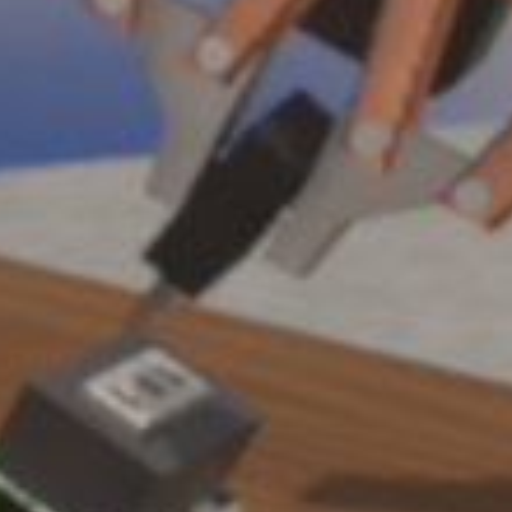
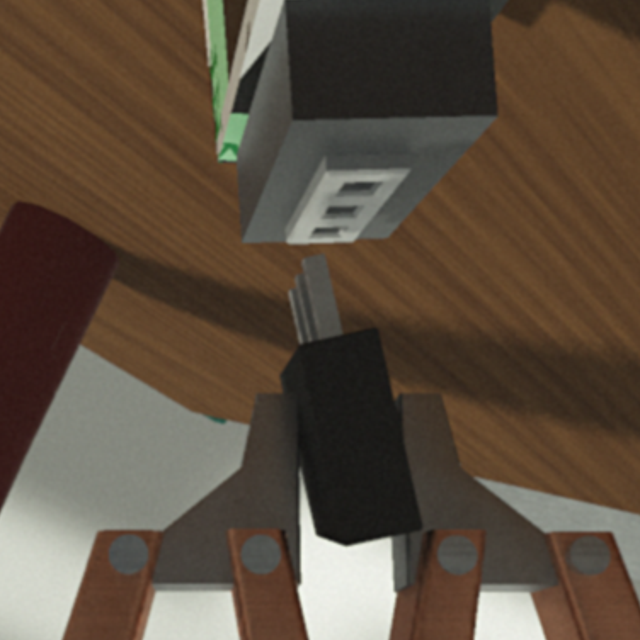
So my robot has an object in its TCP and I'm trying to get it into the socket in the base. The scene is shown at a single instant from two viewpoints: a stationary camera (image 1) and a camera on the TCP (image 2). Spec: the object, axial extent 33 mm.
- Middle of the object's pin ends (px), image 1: (146, 312)
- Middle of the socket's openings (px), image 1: (150, 385)
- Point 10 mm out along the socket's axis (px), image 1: (187, 321)
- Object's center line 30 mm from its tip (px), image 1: (288, 143)
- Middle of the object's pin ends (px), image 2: (305, 274)
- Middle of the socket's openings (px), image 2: (342, 212)
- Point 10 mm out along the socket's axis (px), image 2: (347, 291)
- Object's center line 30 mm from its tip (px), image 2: (358, 512)
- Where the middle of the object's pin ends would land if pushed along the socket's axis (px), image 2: (301, 213)
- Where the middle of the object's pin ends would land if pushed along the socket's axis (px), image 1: (118, 362)
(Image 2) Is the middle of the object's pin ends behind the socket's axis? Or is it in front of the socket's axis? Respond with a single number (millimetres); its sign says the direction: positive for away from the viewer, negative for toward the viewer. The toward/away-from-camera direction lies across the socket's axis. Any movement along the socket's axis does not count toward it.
-1
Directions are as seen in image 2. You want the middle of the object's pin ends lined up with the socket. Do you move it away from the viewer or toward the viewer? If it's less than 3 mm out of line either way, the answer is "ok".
ok
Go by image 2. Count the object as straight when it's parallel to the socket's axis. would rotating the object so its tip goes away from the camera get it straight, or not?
yes
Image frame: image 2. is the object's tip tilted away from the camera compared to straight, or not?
no
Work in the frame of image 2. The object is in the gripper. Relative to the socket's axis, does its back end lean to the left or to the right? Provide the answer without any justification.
Right
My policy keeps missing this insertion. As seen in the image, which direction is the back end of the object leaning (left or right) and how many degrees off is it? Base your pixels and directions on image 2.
Right, 9 degrees
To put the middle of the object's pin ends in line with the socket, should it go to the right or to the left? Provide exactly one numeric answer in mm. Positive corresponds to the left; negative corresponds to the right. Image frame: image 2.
-5
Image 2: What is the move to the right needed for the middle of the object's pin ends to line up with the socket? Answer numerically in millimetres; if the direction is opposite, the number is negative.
5
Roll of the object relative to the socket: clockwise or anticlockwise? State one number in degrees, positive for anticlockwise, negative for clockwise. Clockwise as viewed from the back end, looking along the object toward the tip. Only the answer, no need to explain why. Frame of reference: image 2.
5
